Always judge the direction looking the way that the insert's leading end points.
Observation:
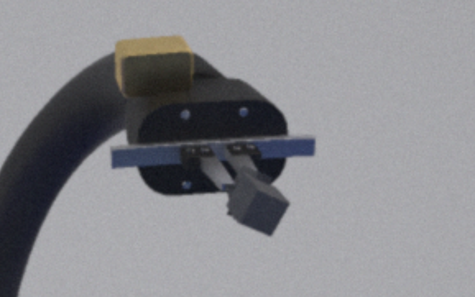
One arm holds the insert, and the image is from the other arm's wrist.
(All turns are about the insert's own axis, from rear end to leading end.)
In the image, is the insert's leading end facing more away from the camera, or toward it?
Toward
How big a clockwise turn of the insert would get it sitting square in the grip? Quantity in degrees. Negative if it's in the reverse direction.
28
